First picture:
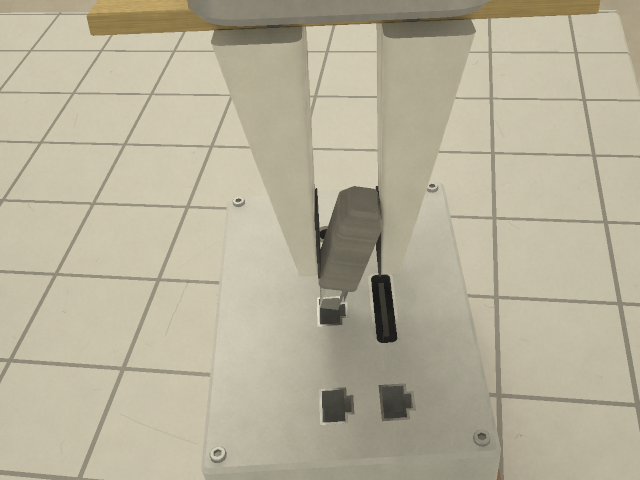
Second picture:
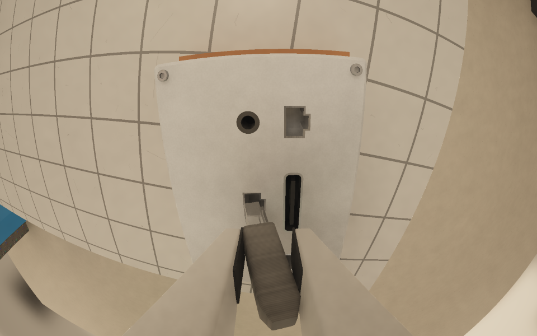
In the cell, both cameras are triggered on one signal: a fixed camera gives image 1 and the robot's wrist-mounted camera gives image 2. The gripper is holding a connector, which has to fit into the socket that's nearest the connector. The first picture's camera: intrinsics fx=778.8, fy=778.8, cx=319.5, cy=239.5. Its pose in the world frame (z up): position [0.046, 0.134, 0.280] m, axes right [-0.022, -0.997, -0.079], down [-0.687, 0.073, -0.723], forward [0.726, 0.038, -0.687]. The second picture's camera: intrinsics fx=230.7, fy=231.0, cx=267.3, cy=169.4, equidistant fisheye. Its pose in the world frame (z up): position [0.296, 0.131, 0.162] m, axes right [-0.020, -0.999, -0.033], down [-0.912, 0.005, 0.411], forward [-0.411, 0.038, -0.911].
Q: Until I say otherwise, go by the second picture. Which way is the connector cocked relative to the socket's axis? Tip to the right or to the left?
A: left
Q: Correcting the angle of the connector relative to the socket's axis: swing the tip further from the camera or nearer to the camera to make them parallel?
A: further
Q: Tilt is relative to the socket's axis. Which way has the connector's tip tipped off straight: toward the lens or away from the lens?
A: Toward the lens, by 7°.
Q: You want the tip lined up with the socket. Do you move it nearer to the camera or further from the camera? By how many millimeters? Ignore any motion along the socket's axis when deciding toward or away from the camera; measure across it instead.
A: further, 1.1 mm
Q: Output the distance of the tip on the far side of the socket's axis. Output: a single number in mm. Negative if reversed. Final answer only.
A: -1.1
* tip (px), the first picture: (328, 295)
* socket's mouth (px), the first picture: (329, 311)
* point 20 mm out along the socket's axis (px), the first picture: (325, 273)
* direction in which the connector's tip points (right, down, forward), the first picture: [-0.19, 0.59, 0.78]
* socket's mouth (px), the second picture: (252, 205)
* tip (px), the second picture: (251, 211)
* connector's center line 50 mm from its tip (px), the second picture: (280, 311)
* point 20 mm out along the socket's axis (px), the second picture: (248, 230)
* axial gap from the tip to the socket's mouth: 7.2 mm
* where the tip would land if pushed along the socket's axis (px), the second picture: (253, 203)
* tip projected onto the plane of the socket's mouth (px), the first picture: (330, 308)
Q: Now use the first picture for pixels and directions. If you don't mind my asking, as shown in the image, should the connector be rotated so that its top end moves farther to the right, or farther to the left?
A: Its top end should move 15° farther to the left.
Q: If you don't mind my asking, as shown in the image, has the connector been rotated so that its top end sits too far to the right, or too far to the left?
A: Its top end sits 15° too far to the right.
